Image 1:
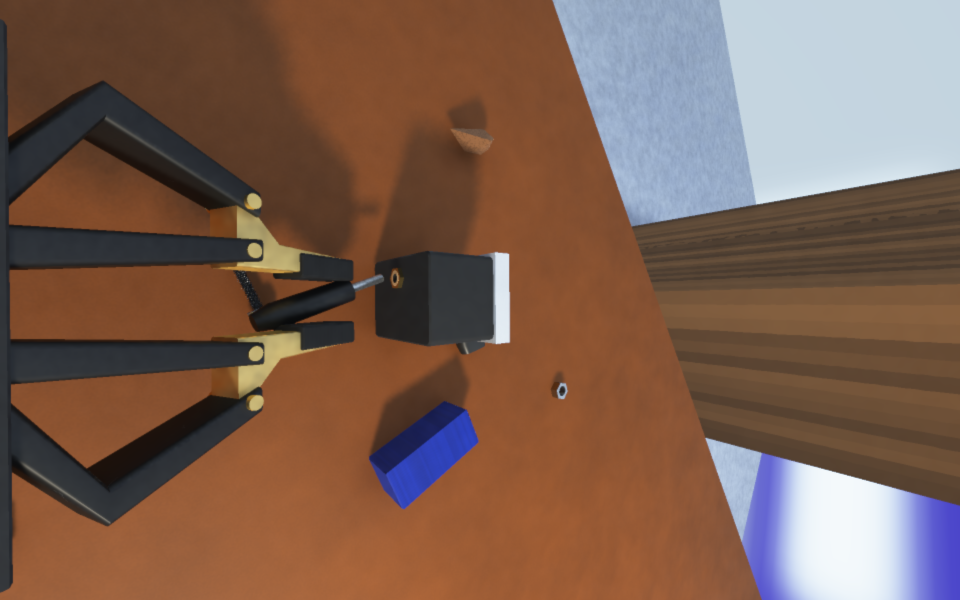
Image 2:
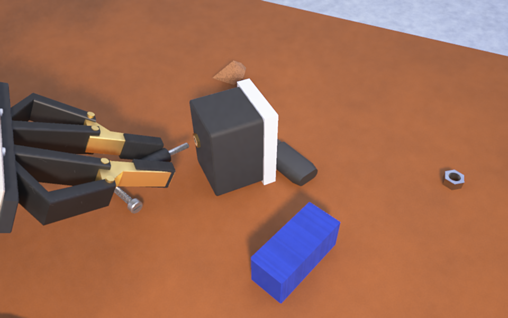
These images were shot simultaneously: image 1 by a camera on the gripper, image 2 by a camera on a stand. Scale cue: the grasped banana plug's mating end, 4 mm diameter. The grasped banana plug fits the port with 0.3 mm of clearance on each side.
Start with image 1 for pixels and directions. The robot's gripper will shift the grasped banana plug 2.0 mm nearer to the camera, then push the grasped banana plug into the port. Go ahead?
No. Tilt the grasped banana plug's back end 18.8° toward the top of the picture and 10.1° further from the camera, pivoting on its leading end. Then make that move, and guide it straight in.
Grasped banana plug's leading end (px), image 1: (382, 277)
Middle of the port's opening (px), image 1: (394, 278)
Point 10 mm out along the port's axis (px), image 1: (374, 277)
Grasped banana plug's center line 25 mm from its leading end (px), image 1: (333, 294)
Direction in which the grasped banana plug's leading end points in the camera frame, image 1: [0.62, -0.34, 0.70]
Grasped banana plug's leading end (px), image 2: (187, 145)
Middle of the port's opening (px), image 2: (195, 140)
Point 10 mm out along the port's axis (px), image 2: (181, 144)
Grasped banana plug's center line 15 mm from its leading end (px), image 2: (170, 153)
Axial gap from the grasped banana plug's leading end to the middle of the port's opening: 5.6 mm
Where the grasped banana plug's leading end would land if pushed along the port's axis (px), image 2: (195, 142)
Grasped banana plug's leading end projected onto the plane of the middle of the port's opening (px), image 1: (393, 278)
